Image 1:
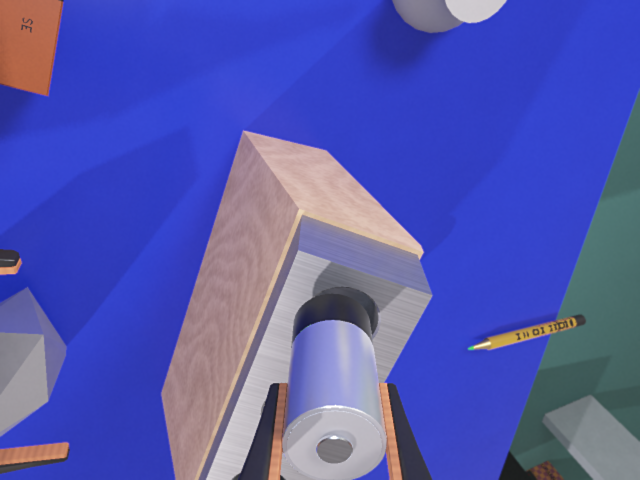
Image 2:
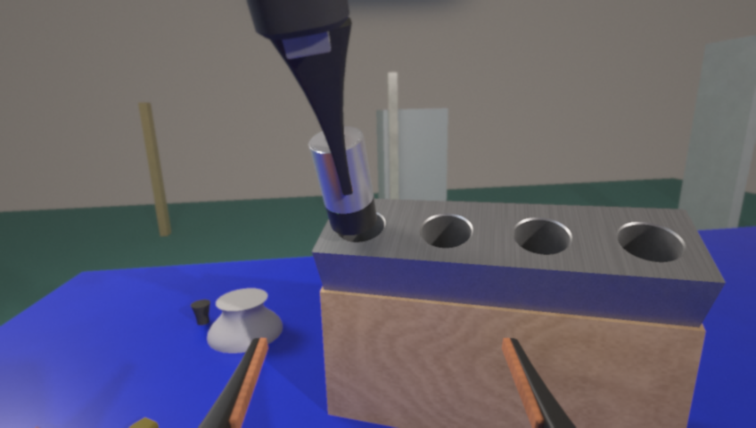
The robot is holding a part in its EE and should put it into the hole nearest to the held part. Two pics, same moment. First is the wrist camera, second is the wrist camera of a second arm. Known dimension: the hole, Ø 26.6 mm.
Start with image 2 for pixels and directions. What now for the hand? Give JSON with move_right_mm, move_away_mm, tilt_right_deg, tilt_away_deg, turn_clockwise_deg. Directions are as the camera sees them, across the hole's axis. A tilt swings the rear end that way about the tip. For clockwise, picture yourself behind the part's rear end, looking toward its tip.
{"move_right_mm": 3.3, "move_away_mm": 3.3, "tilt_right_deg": 0, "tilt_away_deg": 0, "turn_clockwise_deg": 0}
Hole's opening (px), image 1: (341, 320)
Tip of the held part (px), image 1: (331, 325)
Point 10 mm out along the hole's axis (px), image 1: (342, 338)
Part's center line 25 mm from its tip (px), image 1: (332, 376)
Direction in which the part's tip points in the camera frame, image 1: [0.00, -0.42, 0.91]
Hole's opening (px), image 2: (360, 225)
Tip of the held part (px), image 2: (353, 220)
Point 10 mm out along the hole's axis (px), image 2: (358, 211)
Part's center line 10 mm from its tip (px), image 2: (350, 205)
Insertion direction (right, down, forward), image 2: [0.13, 0.78, 0.61]
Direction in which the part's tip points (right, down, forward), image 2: [0.13, 0.78, 0.61]
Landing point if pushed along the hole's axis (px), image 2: (356, 230)
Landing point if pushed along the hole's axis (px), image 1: (331, 313)
